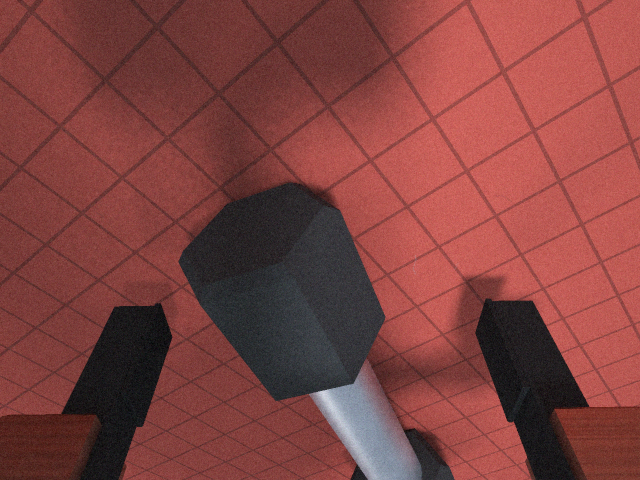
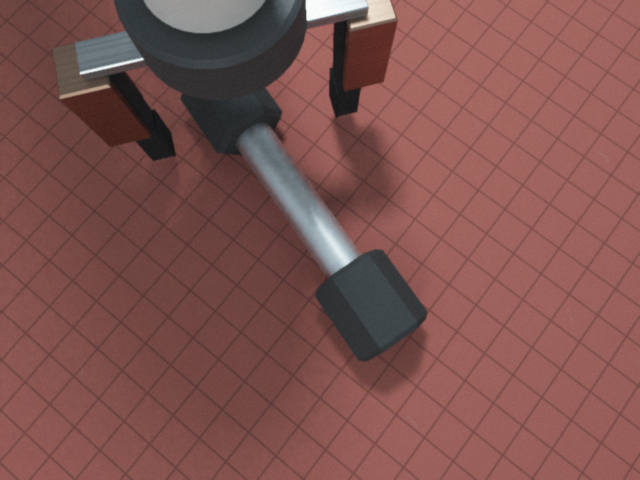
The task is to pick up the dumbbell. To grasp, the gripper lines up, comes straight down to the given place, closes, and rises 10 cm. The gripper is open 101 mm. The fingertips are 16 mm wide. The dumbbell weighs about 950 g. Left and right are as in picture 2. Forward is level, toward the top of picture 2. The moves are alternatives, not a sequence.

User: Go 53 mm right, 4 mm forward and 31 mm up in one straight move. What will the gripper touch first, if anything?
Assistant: The dumbbell

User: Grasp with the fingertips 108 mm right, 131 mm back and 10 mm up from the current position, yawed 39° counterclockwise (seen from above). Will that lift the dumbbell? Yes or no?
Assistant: No

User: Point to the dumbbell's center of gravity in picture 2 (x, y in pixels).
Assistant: [298, 200]

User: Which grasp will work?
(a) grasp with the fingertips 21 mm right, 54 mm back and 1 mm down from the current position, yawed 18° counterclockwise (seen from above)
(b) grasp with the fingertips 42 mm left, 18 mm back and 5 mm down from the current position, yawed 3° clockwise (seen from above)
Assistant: (a)

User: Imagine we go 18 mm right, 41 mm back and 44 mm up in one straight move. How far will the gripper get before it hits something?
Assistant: All the way

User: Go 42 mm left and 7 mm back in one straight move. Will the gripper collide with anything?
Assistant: Yes
